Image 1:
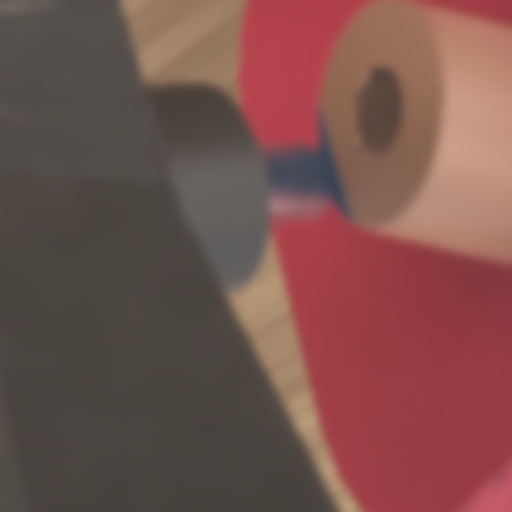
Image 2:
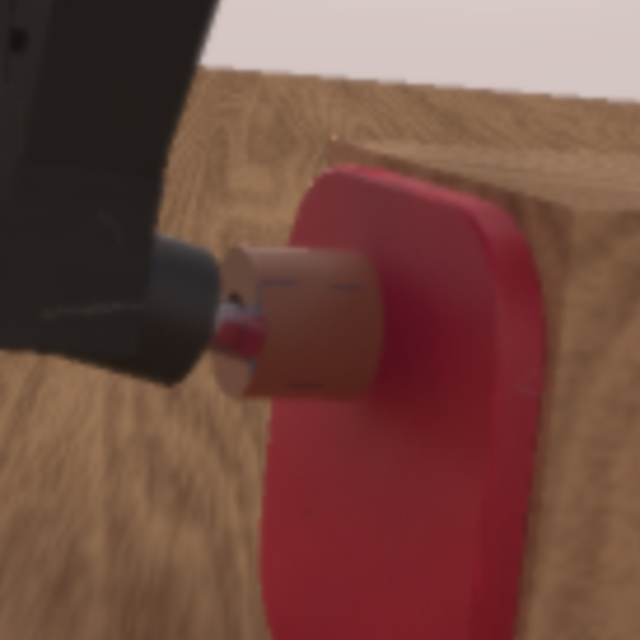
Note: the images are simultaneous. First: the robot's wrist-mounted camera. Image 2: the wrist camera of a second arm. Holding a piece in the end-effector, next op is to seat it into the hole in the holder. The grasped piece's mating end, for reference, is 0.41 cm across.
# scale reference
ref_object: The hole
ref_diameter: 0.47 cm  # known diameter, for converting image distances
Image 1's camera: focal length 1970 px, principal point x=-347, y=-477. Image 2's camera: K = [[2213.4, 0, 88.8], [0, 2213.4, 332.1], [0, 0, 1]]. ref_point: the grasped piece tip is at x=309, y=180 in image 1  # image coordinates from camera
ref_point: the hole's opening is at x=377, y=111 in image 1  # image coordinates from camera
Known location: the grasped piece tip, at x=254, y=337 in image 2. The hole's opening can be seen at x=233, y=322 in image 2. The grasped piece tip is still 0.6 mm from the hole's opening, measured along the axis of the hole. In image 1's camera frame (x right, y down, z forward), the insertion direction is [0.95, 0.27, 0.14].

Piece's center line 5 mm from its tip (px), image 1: x=231, y=184
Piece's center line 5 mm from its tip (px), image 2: x=197, y=320
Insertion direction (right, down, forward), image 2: [0.96, 0.03, 0.28]
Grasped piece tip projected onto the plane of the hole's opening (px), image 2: x=261, y=337
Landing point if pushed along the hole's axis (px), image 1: x=319, y=182
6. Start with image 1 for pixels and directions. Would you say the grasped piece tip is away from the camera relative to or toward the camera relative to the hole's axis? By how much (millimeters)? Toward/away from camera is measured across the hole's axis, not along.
Away, 5 mm
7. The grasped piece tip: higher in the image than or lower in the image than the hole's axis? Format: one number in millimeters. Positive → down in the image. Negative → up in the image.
4
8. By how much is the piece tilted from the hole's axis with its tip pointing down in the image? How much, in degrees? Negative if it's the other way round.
-14
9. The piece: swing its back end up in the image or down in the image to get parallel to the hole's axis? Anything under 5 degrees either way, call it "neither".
Up
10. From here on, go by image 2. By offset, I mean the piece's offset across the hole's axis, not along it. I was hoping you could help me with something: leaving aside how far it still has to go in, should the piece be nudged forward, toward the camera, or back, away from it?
back
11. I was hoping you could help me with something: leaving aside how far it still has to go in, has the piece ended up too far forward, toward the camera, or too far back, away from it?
forward
